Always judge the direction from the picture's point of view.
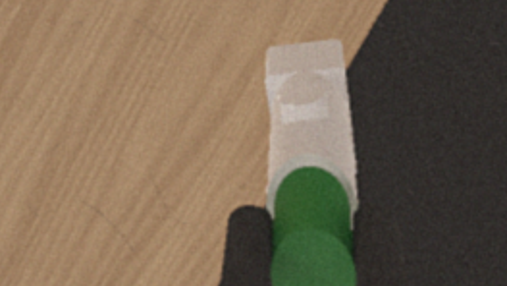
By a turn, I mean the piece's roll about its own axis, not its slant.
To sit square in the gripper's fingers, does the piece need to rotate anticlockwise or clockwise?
clockwise
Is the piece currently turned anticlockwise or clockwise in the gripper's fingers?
anticlockwise
